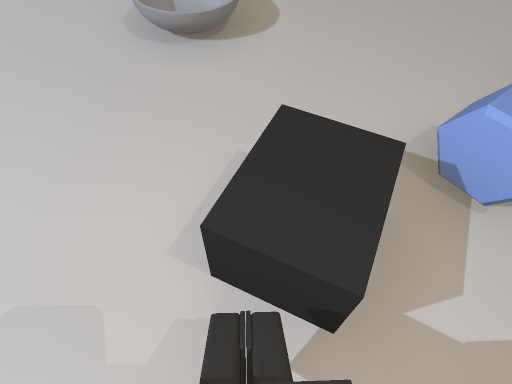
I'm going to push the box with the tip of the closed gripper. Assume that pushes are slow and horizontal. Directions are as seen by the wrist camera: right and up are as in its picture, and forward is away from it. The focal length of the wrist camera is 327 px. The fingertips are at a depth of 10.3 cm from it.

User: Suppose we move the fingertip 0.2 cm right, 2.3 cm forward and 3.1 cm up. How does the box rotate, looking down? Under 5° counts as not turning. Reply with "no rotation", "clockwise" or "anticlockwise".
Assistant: clockwise

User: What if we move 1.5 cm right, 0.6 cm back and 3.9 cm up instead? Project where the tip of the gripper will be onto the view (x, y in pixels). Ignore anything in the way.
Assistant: (296, 221)

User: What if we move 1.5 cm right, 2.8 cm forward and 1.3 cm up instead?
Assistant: (284, 279)

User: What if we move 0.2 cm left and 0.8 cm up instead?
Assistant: (238, 318)

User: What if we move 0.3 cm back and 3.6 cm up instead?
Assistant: (245, 231)

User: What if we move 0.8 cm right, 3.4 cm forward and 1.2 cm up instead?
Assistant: (268, 278)

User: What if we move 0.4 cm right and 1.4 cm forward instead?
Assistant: (257, 326)
